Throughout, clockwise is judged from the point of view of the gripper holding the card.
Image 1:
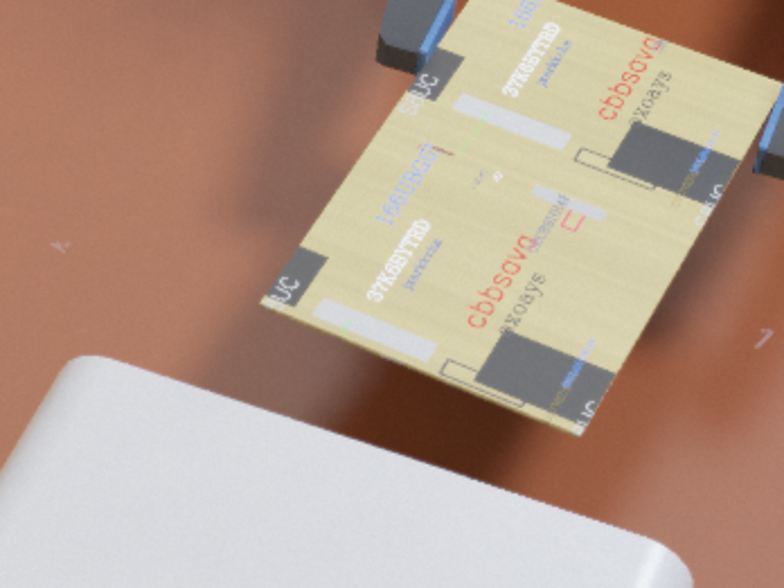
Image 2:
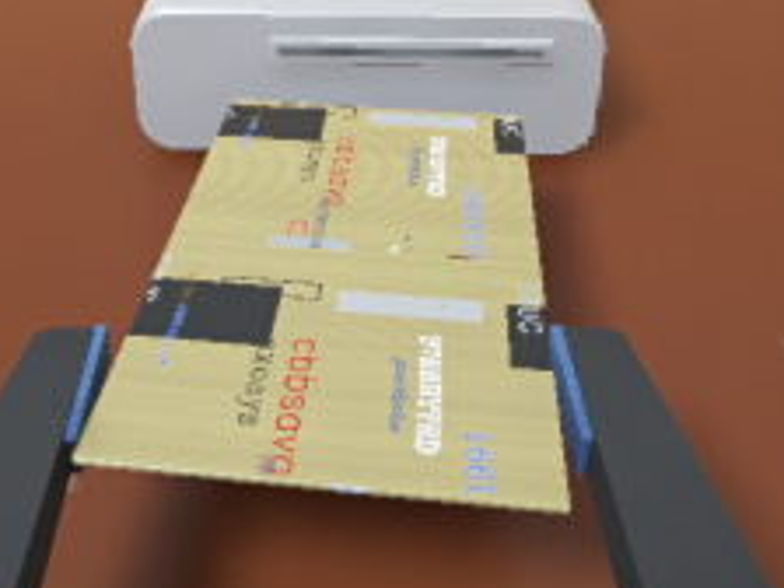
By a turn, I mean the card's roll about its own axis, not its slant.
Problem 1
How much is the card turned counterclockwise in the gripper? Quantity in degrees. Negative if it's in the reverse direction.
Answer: 0

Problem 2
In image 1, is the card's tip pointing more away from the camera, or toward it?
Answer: toward

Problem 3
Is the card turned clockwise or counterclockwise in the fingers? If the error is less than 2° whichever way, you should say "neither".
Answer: neither
